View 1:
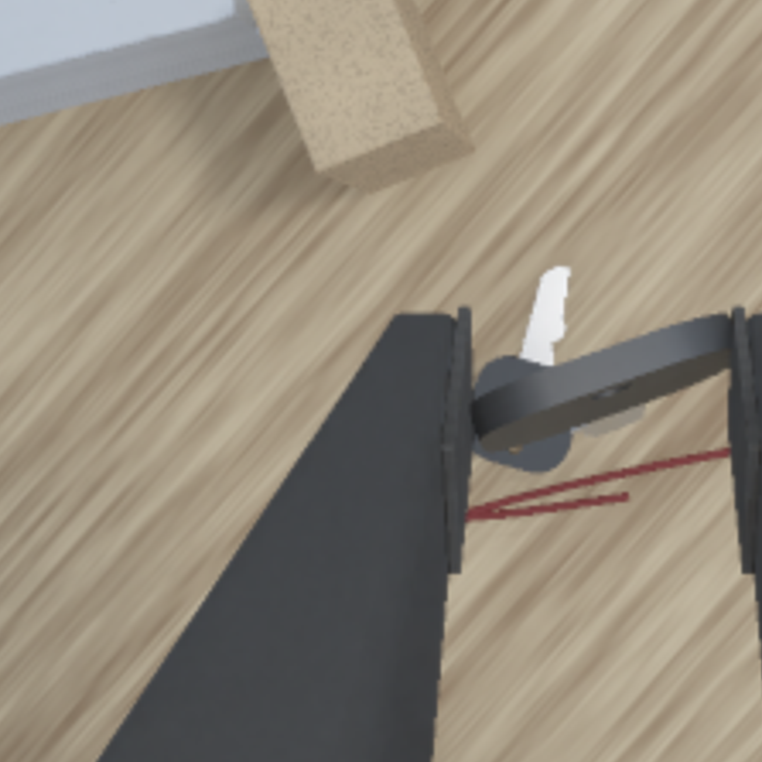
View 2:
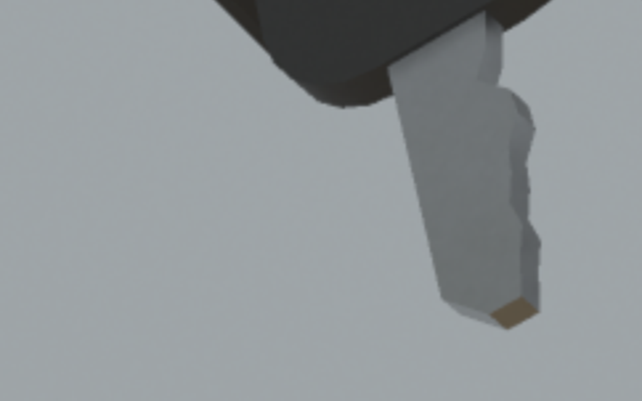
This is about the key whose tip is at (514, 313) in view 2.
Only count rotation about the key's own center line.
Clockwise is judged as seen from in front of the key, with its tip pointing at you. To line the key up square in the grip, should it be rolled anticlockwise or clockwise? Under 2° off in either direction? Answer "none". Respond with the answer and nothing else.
Anticlockwise
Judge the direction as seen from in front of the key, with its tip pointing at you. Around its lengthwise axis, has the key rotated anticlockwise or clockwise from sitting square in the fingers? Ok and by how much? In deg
Clockwise, 20°
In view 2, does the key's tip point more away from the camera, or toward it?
Toward
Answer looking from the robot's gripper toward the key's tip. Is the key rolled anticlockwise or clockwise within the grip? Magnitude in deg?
Anticlockwise, 20°
